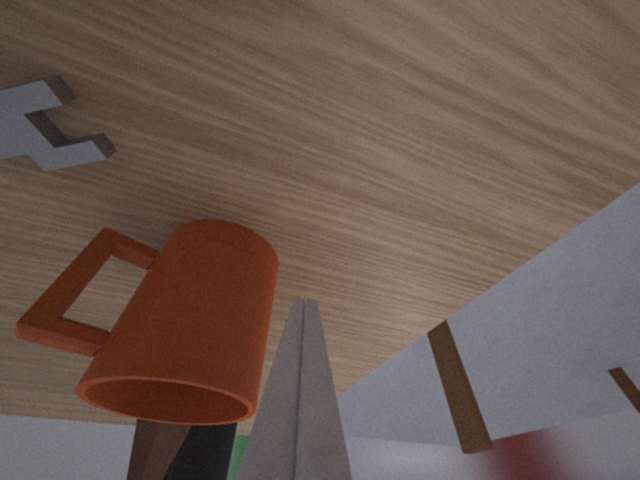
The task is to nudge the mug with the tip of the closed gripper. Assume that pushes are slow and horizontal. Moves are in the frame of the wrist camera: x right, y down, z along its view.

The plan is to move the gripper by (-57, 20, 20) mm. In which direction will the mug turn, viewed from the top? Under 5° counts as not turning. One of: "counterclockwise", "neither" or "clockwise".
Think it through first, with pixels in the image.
The push goes from (305, 303) to (195, 334).
In the image, it goes mostly left.
The center of mass is at (197, 304). Projected to the push's height, it's at (184, 338).
The push's line passes through the center of mass.
Pushing left, through the center of mass, slides it with almost no turn.
Answer: neither

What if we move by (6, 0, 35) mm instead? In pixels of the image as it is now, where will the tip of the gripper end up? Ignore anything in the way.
(320, 288)

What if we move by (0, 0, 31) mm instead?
(308, 289)
